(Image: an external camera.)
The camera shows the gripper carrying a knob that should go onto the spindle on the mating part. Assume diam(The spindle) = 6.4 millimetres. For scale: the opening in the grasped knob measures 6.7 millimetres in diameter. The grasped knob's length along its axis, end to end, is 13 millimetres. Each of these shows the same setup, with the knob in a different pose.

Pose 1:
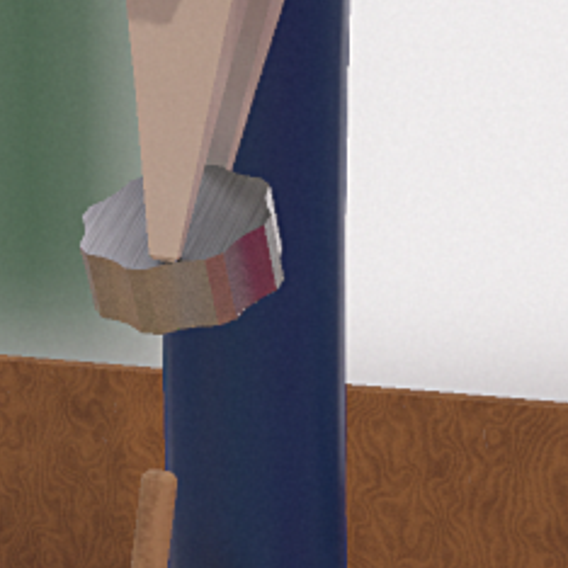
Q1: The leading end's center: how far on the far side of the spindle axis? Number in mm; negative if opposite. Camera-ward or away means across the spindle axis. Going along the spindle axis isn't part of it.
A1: +3.0
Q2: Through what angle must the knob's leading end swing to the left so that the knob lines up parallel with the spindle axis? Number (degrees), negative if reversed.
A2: +16.5
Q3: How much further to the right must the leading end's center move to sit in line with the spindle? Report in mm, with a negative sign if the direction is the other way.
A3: -1.1
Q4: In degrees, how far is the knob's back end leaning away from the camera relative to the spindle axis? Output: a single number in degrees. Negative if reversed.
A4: -25.3
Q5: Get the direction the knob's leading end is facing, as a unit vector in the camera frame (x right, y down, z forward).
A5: [0.19, 0.81, 0.56]

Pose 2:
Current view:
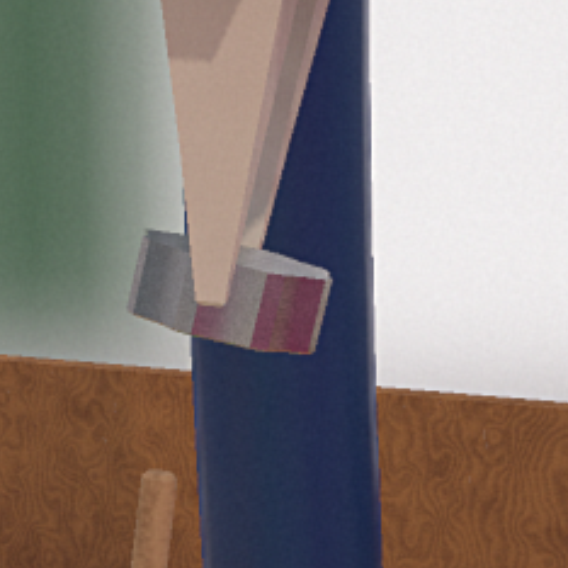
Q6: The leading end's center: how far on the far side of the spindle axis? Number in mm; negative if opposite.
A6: -0.4
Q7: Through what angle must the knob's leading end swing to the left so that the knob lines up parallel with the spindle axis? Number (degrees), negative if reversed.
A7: -6.1
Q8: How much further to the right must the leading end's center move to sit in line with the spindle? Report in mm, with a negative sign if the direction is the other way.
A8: -7.4
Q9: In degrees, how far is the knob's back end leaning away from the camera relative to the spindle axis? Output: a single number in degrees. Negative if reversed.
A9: -0.7
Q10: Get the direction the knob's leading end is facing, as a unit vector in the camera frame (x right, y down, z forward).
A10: [-0.22, 0.96, 0.20]

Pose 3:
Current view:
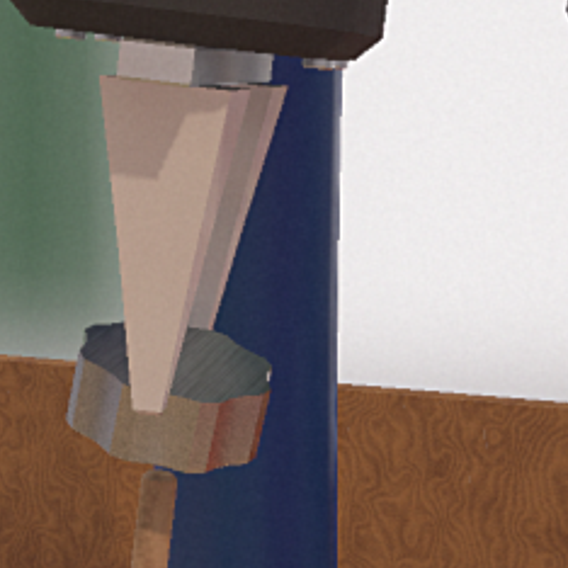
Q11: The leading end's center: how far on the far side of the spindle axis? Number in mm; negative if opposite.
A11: -4.4
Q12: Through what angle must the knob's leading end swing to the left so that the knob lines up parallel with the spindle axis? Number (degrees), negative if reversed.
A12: -4.5
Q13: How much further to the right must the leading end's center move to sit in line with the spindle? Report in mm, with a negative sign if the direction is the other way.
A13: +0.5
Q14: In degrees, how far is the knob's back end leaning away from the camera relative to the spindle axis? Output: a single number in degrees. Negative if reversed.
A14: -13.8
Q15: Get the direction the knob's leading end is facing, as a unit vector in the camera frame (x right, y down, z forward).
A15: [-0.18, 0.89, 0.41]

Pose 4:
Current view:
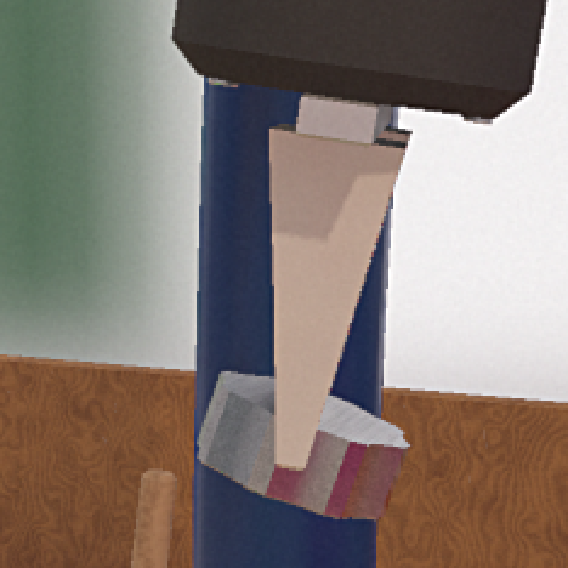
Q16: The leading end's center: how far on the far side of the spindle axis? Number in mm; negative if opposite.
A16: -12.5
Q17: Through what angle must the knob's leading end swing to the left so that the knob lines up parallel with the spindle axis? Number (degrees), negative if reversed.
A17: -11.7
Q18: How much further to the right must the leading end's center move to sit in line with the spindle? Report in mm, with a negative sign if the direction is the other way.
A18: -22.2
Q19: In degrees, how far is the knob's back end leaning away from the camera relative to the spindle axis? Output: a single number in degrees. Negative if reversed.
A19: -2.1
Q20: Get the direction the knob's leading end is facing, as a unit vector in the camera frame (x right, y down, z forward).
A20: [-0.31, 0.92, 0.22]

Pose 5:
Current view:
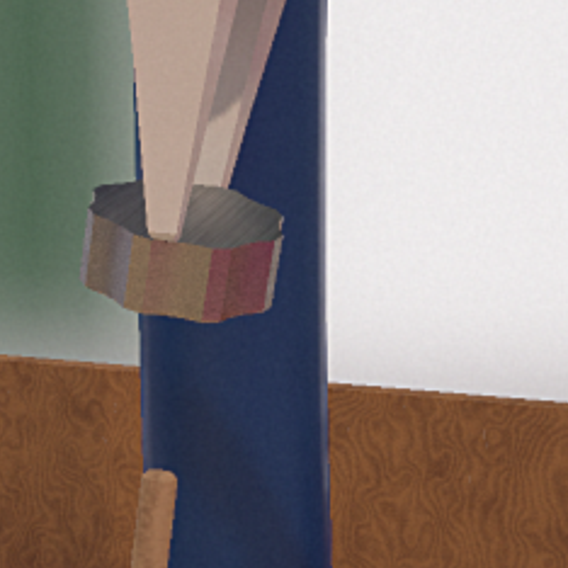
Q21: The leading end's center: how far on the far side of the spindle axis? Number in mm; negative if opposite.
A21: -1.1
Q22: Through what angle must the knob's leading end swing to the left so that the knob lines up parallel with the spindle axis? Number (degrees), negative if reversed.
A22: -1.4
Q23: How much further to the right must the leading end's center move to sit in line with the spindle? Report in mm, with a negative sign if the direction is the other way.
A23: +1.1
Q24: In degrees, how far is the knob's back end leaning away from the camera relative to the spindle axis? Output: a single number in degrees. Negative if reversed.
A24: -14.0
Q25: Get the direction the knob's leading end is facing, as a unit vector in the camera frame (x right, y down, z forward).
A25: [-0.13, 0.90, 0.42]

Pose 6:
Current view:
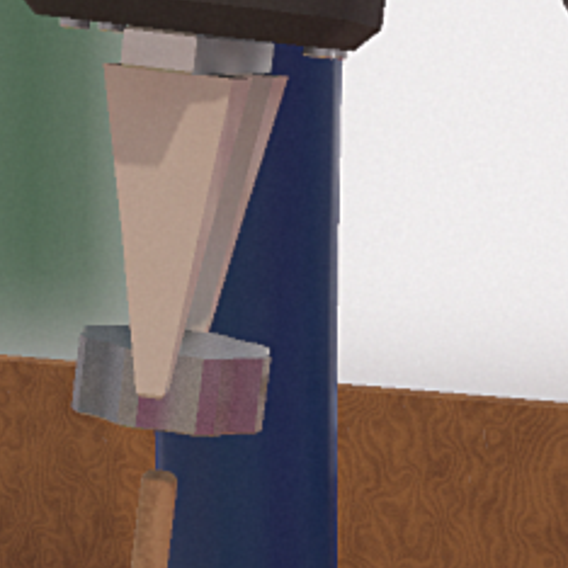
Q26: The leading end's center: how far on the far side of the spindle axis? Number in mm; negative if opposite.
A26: 0.0
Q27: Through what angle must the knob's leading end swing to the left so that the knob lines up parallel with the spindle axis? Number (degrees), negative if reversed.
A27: 0.0
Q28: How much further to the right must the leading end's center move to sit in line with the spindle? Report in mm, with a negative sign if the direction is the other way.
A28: 0.0
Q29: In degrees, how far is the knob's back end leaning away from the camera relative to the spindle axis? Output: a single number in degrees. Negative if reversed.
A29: 0.0
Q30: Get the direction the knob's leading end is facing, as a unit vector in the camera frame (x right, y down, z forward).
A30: [-0.12, 0.98, 0.18]

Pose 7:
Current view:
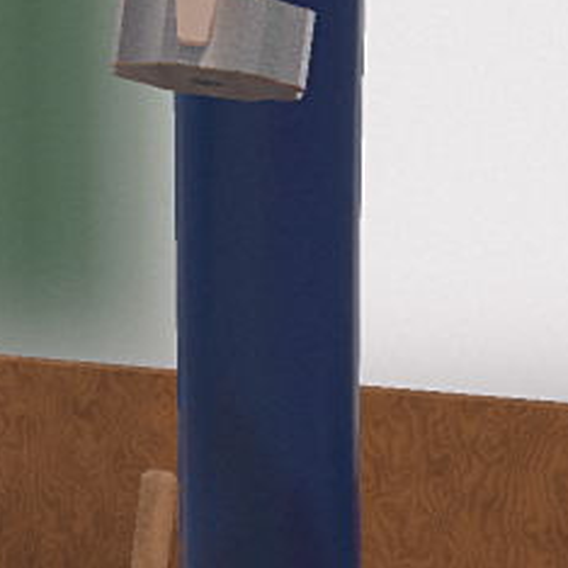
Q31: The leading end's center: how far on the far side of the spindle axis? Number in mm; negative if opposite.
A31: 0.0
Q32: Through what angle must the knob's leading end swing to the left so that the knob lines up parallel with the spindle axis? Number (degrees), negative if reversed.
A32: -0.8
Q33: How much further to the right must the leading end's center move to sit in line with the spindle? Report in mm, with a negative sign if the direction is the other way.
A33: 0.0
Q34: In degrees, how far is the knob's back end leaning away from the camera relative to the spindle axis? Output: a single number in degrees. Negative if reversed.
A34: +9.4
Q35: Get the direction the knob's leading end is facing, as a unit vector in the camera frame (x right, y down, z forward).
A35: [-0.13, 0.99, 0.02]

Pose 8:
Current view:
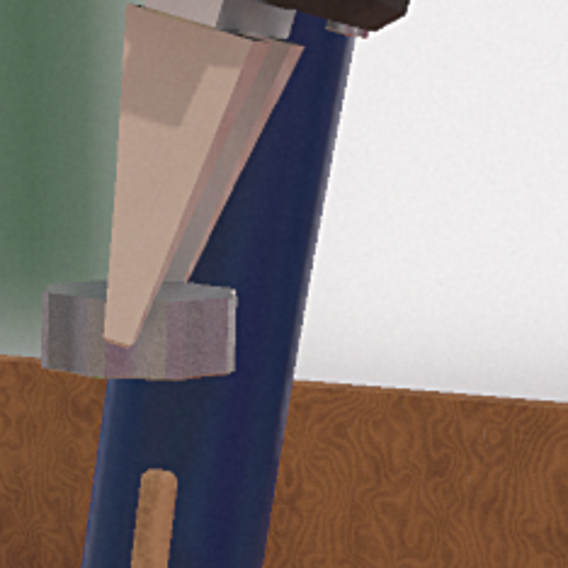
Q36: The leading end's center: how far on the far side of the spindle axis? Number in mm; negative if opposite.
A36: -1.8
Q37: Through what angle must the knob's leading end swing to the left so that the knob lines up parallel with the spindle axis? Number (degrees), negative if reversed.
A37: +5.2
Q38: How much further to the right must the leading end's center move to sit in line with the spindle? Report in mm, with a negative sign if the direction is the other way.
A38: +5.9
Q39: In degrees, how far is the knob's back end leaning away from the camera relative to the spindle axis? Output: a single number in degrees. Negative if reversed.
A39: +0.6
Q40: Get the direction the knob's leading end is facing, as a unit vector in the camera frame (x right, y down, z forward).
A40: [-0.02, 0.98, 0.17]
